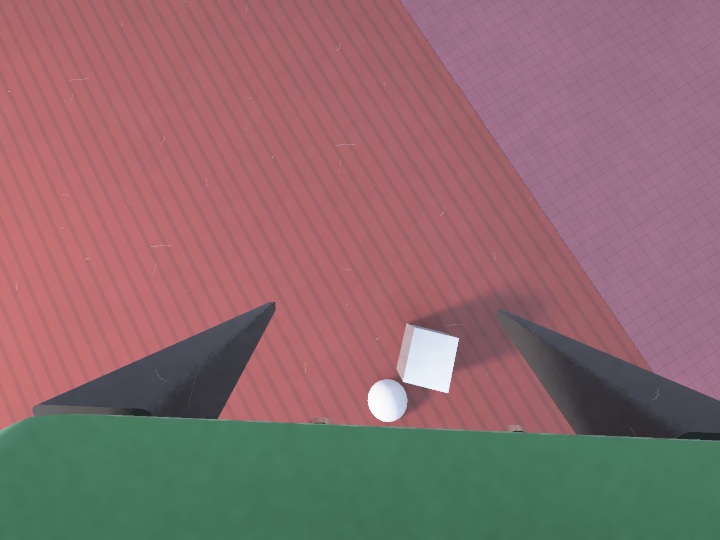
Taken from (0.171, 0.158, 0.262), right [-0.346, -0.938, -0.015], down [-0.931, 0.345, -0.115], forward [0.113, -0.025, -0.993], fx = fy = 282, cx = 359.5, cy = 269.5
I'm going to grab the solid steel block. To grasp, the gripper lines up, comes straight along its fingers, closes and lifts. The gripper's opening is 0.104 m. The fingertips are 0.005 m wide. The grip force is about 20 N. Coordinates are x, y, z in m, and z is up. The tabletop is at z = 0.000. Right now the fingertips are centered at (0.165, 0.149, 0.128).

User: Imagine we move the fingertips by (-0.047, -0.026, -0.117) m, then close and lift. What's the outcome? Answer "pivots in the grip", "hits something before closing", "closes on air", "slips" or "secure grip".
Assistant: secure grip

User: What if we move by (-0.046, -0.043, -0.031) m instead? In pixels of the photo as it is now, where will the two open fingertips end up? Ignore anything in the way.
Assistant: (389, 355) and (574, 362)

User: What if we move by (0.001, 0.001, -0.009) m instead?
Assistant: (277, 304) and (484, 311)

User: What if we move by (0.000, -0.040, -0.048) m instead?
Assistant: (357, 283) and (519, 288)

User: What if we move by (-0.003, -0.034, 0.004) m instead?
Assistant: (345, 286) and (573, 294)

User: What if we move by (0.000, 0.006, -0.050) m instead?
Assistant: (291, 307) and (452, 313)

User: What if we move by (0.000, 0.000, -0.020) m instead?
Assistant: (287, 305) and (479, 311)

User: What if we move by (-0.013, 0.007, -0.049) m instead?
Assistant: (295, 328) and (458, 334)
